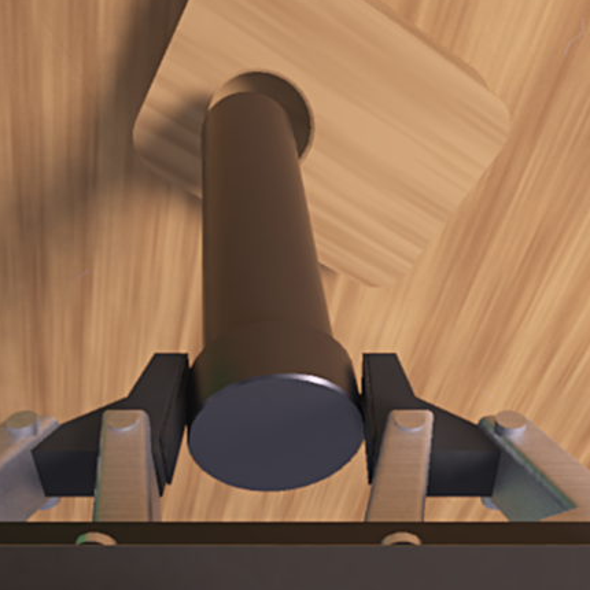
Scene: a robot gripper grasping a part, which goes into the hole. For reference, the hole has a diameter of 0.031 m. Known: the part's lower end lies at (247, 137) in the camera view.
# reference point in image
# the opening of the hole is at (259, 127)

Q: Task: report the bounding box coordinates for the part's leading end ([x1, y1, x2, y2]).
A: [201, 91, 292, 179]

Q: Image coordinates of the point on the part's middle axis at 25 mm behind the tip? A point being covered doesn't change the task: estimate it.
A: (252, 183)

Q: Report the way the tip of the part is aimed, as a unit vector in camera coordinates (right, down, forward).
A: [-0.12, -0.72, 0.68]

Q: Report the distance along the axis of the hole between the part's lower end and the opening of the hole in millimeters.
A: 15.1 mm

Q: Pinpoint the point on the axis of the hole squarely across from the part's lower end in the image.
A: (257, 145)

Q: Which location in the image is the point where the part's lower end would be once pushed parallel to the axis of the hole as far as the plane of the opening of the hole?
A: (249, 120)

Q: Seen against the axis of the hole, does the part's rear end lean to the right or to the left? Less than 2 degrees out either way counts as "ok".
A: Right

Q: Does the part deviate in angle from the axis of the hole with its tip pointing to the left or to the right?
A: Left

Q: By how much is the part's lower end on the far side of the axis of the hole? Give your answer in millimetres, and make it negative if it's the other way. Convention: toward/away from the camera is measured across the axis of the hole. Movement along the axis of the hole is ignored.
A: -1.7

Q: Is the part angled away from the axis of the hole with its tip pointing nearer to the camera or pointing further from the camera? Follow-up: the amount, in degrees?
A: 6.7 degrees nearer
